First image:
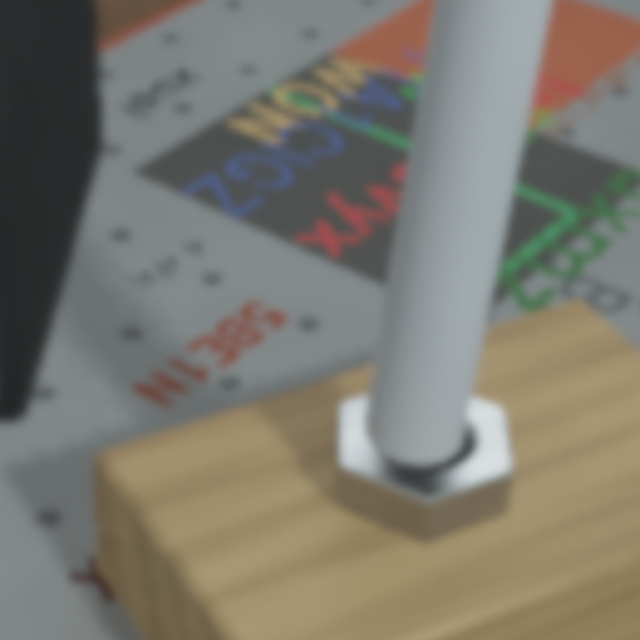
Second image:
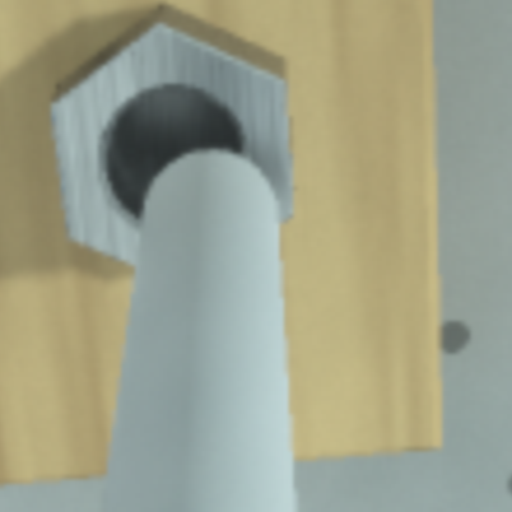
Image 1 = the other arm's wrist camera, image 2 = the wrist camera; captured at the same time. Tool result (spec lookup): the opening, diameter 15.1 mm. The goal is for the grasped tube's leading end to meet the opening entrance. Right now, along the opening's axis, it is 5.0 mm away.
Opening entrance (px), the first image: (424, 435)
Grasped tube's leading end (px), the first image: (412, 432)
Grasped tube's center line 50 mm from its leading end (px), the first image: (467, 135)
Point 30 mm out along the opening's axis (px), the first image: (438, 269)
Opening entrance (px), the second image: (173, 163)
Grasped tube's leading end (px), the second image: (209, 219)
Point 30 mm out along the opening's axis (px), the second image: (158, 265)
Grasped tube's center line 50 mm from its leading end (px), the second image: (203, 376)
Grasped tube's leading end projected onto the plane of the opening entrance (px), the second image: (211, 203)
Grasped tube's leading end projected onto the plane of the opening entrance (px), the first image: (410, 459)
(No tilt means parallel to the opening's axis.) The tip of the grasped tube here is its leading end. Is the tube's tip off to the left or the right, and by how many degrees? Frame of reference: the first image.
The left, 5°
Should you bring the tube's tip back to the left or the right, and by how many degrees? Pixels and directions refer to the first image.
The right, 5°
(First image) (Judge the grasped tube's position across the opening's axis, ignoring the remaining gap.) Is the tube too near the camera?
Yes
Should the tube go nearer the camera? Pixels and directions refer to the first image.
No
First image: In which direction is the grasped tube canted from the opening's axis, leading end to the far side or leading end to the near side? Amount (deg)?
Near side, 1 degree
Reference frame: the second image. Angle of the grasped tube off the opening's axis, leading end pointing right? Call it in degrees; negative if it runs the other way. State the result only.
-1
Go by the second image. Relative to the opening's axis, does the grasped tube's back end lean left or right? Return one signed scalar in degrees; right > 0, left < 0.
+1
